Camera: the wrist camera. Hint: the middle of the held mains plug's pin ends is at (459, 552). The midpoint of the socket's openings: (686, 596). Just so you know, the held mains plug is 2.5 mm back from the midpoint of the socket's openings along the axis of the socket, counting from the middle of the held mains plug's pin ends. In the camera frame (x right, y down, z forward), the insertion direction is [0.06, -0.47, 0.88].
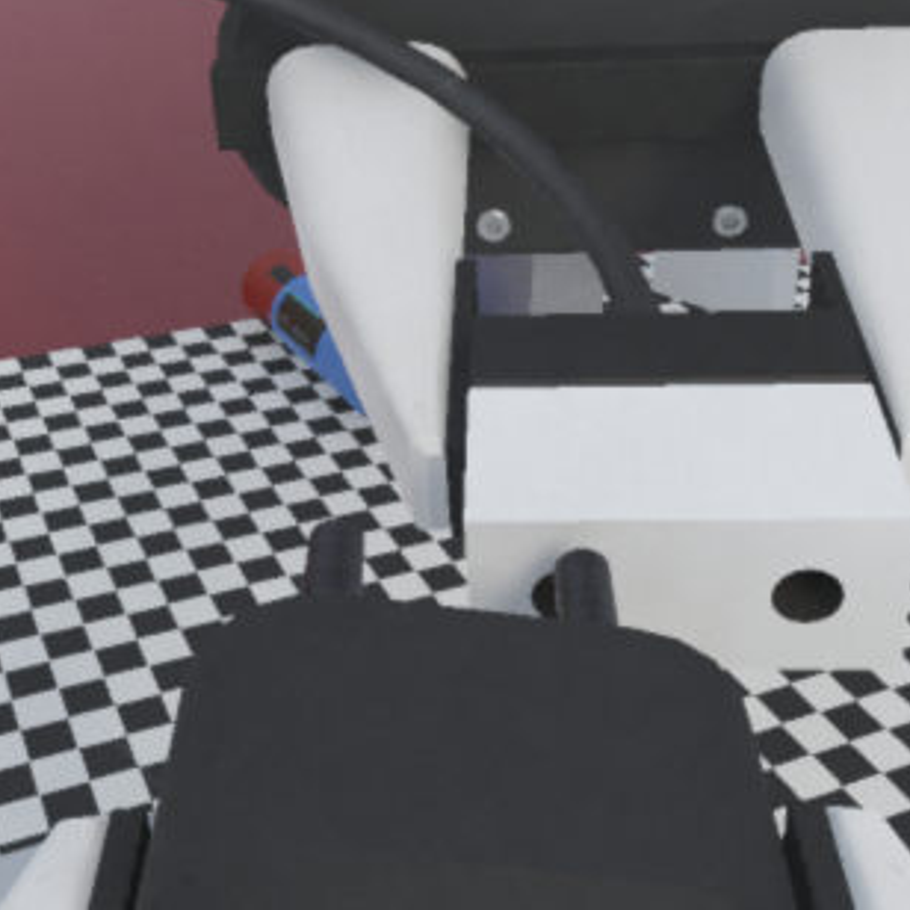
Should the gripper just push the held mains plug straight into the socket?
Not yet. Swing the held mains plug's back end 3° left and 3° to the far side, pivoting on its tip. Turn it 11° counterclockwise, as seen from its back end. Move the held mains plug 17.5 mm right and 7.6 mm to the far side. Then push it straight in.
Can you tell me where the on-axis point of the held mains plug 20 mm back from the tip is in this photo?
(464, 752)
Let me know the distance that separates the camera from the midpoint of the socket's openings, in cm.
12.6 cm
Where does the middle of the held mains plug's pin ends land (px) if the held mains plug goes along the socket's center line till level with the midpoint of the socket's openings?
(460, 530)
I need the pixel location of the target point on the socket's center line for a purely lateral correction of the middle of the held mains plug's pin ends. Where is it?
(689, 619)
